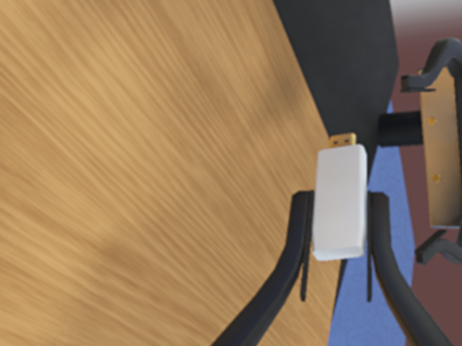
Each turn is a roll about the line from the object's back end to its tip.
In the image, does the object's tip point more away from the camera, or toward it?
away

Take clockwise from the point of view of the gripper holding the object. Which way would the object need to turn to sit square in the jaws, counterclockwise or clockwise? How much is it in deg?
14 degrees clockwise

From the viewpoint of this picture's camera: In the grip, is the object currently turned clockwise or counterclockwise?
counterclockwise
